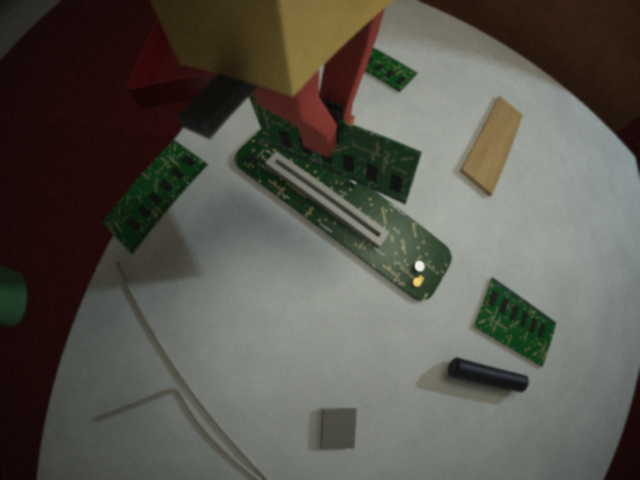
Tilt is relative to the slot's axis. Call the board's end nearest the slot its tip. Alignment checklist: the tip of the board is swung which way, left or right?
right
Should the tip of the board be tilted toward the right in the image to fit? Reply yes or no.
no
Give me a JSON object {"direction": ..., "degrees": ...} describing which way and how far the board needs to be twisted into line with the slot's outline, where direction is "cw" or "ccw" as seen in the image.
{"direction": "cw", "degrees": 6.6}
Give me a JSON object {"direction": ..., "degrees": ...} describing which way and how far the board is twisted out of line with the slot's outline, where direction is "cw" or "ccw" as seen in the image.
{"direction": "ccw", "degrees": 6.6}
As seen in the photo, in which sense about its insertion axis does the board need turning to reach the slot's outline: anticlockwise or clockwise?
clockwise
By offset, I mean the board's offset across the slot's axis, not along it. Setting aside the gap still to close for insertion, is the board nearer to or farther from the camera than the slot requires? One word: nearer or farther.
nearer
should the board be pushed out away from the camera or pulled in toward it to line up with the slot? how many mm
pushed out away from the camera, 3.1 mm
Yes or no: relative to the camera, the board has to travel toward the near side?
No
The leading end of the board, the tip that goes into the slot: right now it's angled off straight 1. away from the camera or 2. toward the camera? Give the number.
2
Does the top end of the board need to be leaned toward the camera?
Yes
